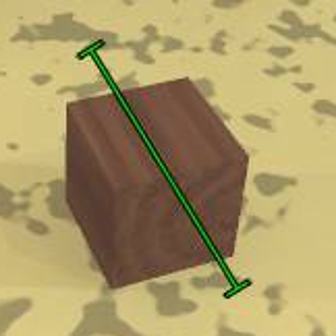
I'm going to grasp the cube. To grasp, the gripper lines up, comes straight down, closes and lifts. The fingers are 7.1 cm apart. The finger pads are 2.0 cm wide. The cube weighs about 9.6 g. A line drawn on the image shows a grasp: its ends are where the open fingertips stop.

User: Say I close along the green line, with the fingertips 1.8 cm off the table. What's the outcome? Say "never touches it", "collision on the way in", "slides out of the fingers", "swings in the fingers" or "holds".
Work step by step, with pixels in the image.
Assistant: Open fingertips: (90, 49) and (237, 288)
Way in: clear.
The fingers overlap it by 0.7 cm from their tips.
Width at the pads: 2.4 cm
Once gripped, the pads press on it head-on.
Weight: about 9.6 g
Center of mass: (150, 180), 0.1 cm horizontally from the middle of where it's gripped
The pads can hold that.
Answer: holds
